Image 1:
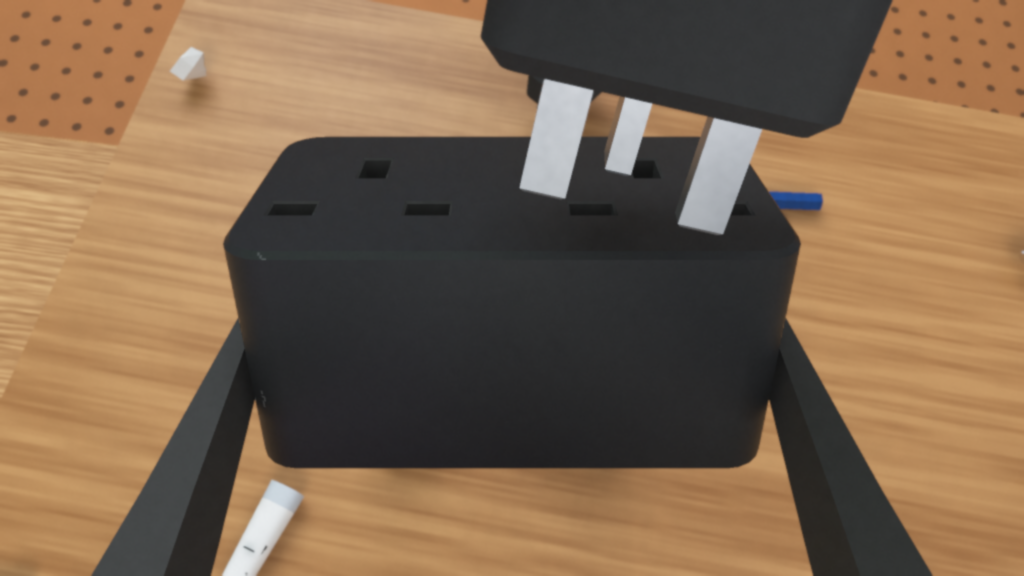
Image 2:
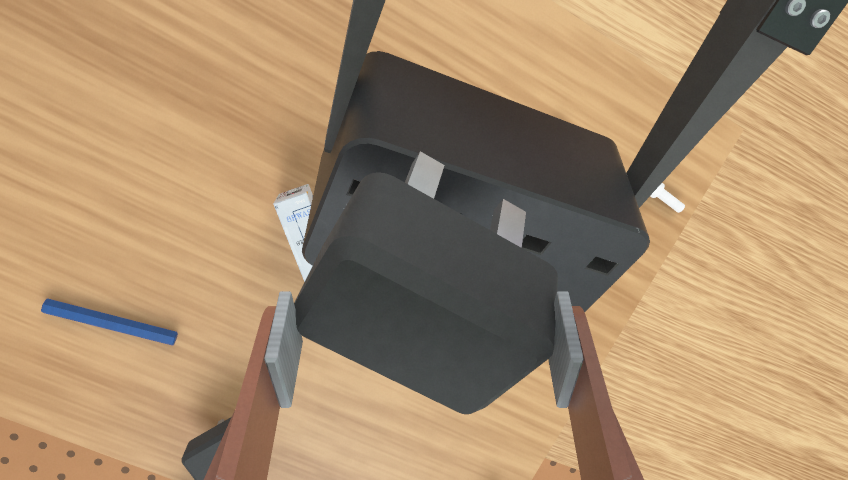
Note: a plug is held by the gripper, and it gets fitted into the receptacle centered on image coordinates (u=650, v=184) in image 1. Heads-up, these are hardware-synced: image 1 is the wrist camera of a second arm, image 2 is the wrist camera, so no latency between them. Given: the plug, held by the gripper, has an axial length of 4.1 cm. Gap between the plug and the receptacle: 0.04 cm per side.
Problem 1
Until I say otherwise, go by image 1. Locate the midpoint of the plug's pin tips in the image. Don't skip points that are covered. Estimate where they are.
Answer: (617, 183)

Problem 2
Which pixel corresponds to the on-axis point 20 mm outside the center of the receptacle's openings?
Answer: (661, 68)

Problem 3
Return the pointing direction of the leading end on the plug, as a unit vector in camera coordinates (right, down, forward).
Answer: [-0.20, 0.85, 0.49]

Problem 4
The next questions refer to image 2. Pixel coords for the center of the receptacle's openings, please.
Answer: (392, 228)

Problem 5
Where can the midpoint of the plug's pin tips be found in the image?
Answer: (449, 212)

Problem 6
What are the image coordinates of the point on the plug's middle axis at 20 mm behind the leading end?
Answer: (433, 269)

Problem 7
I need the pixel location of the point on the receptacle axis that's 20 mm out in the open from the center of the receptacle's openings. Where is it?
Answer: (388, 286)

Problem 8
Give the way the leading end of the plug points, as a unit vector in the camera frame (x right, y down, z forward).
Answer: [0.20, -0.65, 0.73]

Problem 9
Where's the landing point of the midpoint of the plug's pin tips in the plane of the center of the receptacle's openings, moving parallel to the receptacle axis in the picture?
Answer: (449, 190)

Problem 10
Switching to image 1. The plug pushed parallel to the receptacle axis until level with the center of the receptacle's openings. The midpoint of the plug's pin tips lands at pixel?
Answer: (614, 232)

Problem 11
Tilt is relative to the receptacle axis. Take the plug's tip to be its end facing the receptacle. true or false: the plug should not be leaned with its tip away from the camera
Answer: false

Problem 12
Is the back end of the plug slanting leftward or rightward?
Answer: It slants rightward.

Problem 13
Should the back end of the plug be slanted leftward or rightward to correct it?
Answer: It should be slanted leftward.

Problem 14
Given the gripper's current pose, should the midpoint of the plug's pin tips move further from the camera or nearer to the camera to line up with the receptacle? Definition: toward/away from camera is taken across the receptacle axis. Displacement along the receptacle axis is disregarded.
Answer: Further

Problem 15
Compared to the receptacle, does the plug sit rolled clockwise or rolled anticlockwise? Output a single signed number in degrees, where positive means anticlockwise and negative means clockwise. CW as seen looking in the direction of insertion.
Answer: -5

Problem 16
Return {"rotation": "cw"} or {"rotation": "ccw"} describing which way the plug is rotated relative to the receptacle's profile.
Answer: {"rotation": "cw"}

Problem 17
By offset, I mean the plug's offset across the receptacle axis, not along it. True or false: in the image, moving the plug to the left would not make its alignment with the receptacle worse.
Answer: False

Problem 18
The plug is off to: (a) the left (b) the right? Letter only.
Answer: a
